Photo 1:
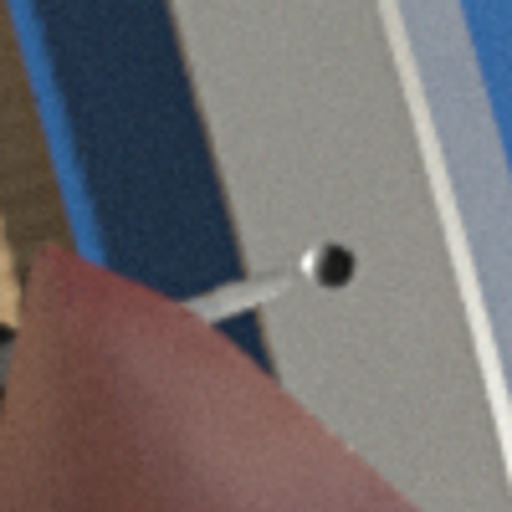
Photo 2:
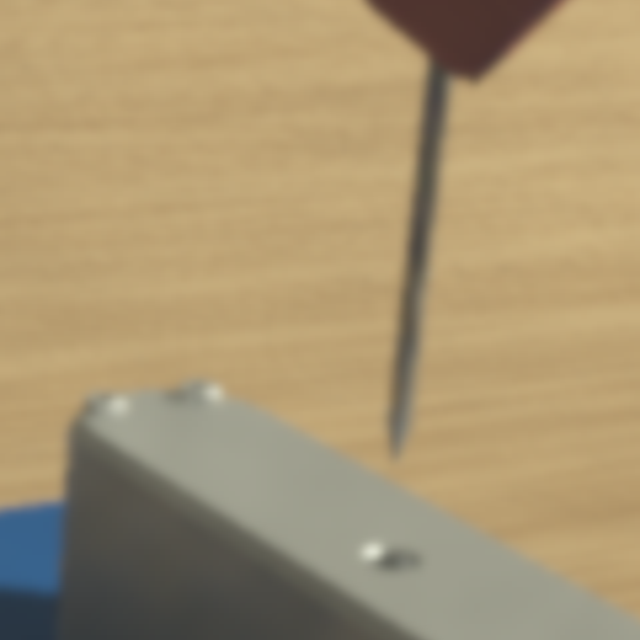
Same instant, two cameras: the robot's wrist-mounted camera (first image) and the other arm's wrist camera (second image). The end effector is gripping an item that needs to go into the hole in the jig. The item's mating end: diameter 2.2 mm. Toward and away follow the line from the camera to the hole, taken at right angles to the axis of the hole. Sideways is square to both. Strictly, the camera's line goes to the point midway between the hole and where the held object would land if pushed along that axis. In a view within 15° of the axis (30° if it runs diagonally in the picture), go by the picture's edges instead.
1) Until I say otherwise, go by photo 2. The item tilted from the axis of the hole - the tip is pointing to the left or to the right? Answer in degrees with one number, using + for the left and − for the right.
0
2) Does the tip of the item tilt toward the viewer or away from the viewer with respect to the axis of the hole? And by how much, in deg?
0°
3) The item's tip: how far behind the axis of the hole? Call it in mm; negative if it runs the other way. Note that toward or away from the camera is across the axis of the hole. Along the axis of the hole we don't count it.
0.1
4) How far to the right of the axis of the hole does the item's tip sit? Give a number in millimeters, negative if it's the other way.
-0.6
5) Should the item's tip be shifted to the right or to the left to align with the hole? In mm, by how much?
0.6 mm right
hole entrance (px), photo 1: [331, 266]
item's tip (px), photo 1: [292, 275]
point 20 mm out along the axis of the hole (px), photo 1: [249, 299]
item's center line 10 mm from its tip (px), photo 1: [249, 292]
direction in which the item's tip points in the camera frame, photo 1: [0.49, -0.10, 0.87]
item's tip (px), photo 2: [395, 461]
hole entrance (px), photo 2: [391, 558]
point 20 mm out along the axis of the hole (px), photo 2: [417, 335]
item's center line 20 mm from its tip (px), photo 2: [421, 231]
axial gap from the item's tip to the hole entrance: 8.7 mm
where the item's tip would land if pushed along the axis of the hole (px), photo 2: [384, 557]
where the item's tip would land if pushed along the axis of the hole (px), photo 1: [325, 262]
